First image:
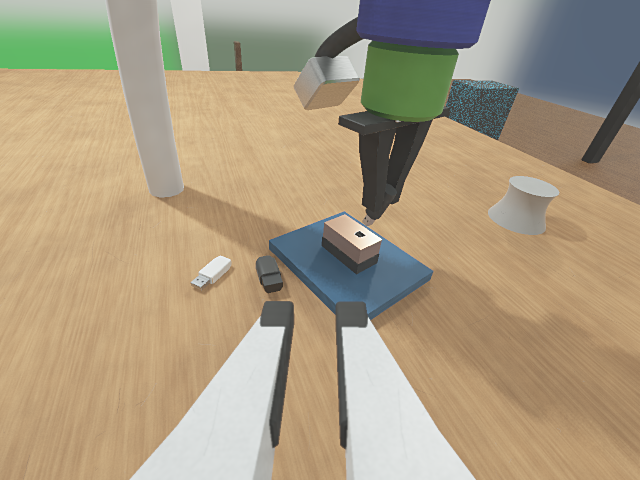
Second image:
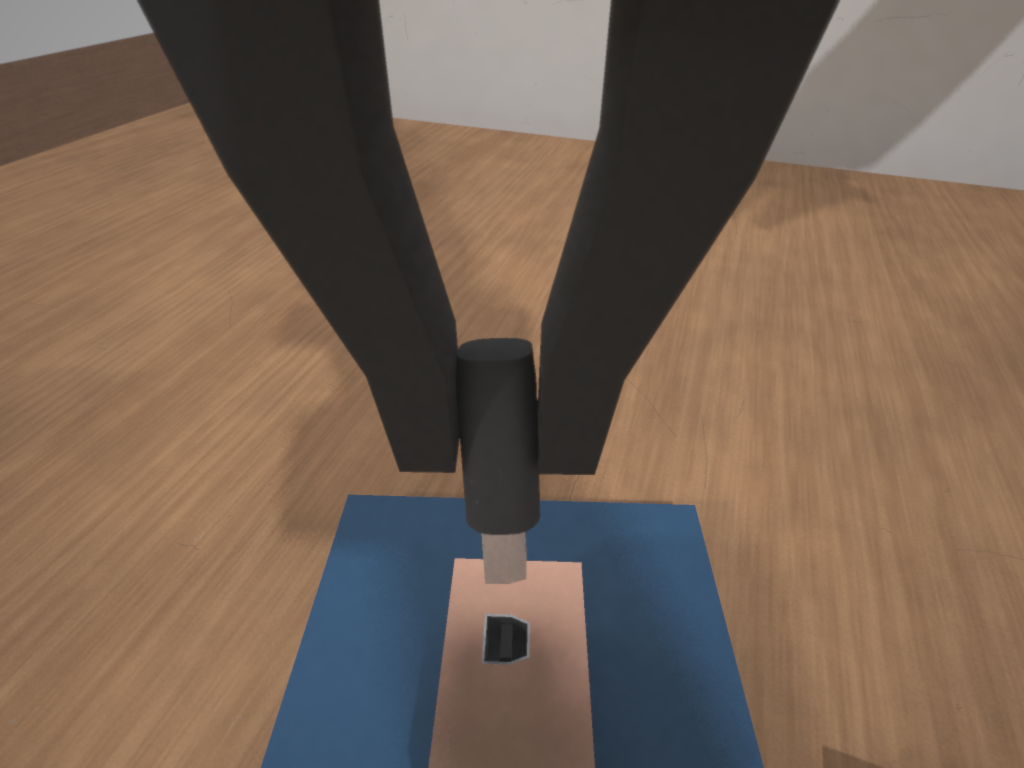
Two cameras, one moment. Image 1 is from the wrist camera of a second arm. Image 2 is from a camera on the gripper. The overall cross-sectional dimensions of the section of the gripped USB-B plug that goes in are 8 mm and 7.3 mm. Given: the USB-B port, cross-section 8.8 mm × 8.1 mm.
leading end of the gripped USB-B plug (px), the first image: [366, 222]
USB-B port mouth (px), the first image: [359, 234]
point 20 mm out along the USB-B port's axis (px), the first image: [363, 216]
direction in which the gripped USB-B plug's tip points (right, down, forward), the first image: [-0.32, 0.59, 0.74]
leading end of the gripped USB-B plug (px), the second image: [506, 569]
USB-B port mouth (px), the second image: [506, 638]
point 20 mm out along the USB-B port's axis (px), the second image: [506, 584]
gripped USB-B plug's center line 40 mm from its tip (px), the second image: [495, 360]
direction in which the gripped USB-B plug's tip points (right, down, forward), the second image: [0.04, 0.94, 0.34]
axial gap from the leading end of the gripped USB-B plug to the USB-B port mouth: 16.2 mm
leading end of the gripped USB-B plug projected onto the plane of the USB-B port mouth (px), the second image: [506, 613]
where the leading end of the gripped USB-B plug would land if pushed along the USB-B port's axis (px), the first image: [363, 237]

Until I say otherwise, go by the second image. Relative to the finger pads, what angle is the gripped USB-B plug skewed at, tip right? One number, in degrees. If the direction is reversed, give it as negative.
+3

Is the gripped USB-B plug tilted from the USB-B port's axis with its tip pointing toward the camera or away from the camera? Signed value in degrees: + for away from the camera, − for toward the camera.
-21

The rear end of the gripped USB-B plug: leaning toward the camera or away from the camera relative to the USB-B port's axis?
away

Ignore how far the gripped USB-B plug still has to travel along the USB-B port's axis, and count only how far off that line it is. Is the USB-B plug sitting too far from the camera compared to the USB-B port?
Yes

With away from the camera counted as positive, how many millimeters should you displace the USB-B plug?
-5.1 mm

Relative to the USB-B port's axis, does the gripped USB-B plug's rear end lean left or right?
left

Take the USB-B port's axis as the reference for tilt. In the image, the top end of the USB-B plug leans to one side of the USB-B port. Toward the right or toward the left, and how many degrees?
Toward the left, 2°

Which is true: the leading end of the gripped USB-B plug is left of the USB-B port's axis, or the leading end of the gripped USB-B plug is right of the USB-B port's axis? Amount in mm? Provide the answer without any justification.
right, 0.1 mm

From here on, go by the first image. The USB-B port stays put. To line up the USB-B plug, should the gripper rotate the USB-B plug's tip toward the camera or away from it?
Rotate the tip 11° toward the camera.
